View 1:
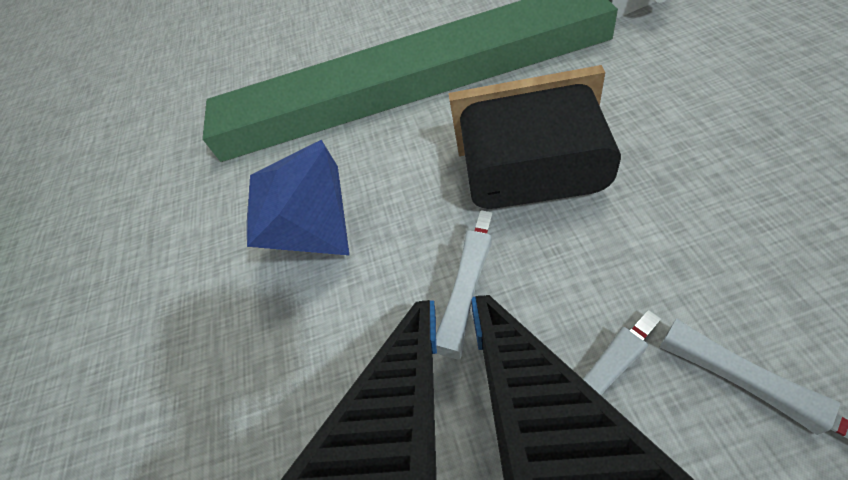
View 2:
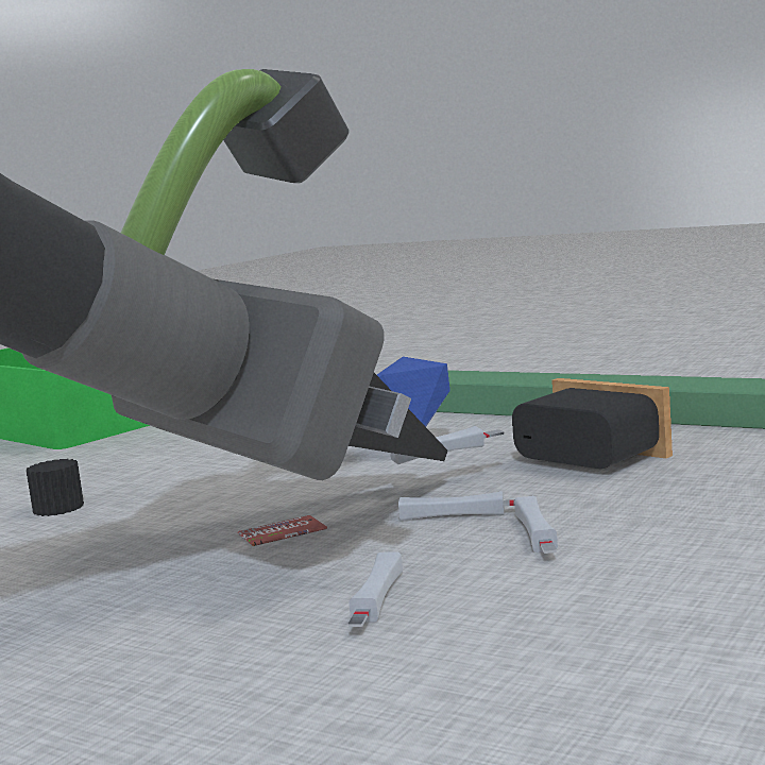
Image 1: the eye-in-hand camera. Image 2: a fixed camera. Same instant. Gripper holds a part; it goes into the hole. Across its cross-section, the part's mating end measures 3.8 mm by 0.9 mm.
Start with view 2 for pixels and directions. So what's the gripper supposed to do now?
Tilt the part's tail end 7° down in the image and 19° closer to the camera, pivoting on its tip. Turn it 5° counterclockwise, as seen from its tail end. Shift the part 0.53 cm down in the image and 0.17 cm closer to the camera. Then guide it straight in.
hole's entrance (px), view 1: [493, 193]
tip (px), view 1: [486, 212]
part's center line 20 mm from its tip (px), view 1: [470, 267]
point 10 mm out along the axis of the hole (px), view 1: [498, 217]
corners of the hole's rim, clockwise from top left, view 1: [487, 192], [499, 190], [500, 193], [487, 195]
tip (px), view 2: [502, 431]
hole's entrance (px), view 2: [527, 437]
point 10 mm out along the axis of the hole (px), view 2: [510, 443]
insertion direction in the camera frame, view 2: [0.71, -0.20, 0.67]
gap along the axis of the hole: 1.06 cm
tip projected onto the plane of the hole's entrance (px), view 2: [519, 425]
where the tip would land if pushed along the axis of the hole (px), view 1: [482, 186]
